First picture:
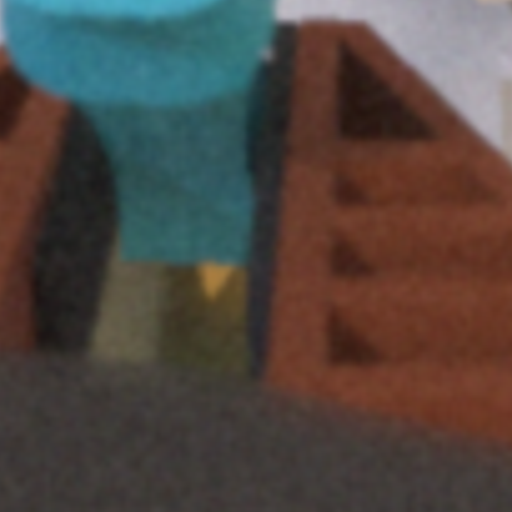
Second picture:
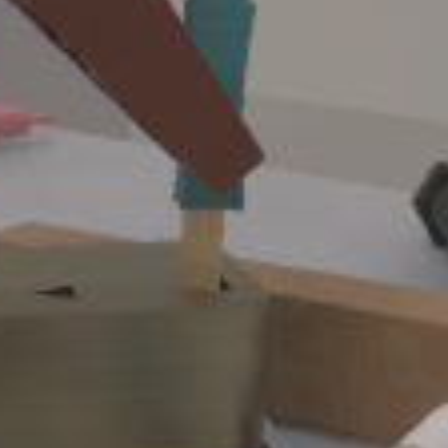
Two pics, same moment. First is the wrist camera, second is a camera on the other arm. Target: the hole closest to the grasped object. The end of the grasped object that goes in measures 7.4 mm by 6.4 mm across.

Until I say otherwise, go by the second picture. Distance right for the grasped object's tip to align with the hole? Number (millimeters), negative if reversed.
2
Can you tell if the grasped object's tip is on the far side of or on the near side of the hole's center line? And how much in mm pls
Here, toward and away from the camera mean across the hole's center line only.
Near side, 2 mm
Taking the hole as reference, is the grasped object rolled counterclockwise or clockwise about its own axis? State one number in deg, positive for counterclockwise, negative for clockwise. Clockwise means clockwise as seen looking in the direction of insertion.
-3
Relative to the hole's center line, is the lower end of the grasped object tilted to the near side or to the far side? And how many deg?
Near side, 2°
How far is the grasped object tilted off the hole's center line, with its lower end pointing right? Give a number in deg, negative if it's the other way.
-2
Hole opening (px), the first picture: (198, 203)
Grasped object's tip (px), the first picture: (216, 237)
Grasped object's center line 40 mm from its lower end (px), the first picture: (174, 35)
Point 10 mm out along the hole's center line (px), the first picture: (191, 167)
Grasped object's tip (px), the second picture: (203, 286)
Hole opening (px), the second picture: (214, 285)
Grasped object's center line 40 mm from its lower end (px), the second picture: (216, 47)
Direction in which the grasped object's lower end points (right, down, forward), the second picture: [-0.06, 0.99, 0.12]
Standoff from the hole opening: 0 mm
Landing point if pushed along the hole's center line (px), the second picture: (203, 288)
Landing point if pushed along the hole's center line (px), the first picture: (216, 238)
